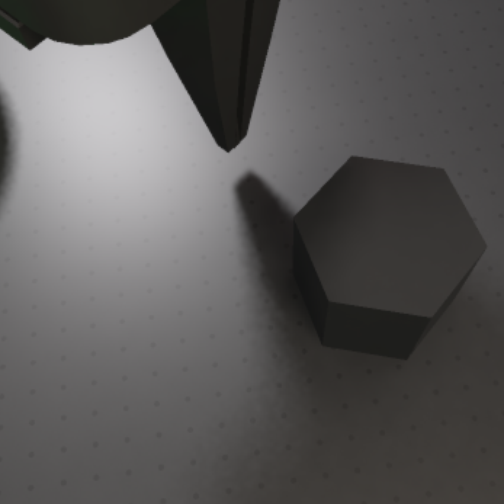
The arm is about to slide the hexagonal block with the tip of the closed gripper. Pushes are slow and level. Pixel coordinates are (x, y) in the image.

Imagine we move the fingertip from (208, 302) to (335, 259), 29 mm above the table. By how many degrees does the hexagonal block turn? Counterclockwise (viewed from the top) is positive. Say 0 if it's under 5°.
0
